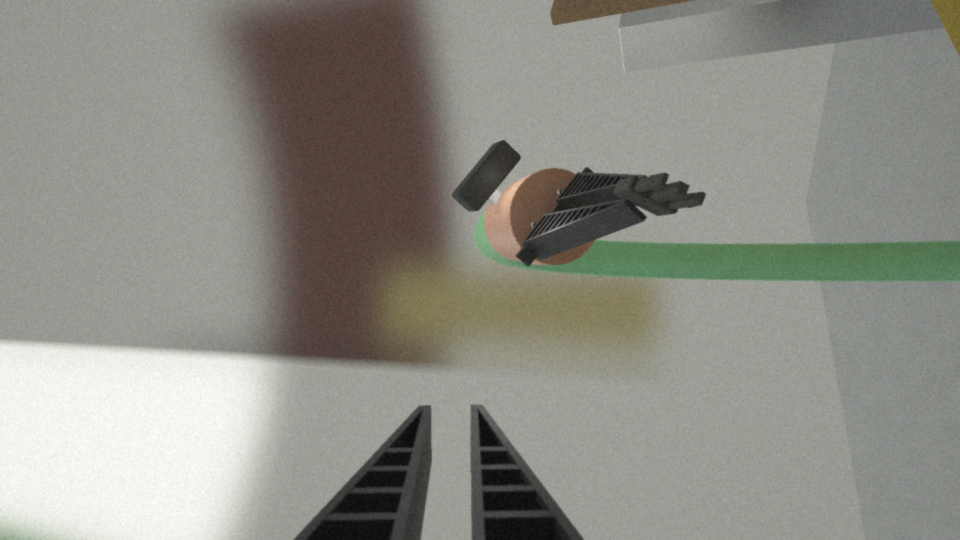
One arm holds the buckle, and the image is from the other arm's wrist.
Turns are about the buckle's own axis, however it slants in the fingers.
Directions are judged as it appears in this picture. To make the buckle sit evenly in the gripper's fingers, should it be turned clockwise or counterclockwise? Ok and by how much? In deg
Clockwise, 17°
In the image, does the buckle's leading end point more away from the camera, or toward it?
Toward
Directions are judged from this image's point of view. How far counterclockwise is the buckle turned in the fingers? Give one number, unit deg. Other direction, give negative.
17
